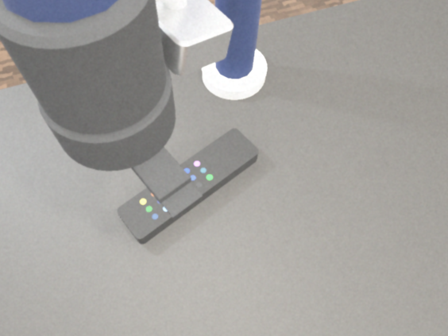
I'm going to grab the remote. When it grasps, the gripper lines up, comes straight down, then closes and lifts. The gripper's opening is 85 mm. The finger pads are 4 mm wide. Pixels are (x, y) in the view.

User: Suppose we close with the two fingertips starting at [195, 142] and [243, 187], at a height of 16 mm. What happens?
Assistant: It's held firmly, and lifts cleanly.
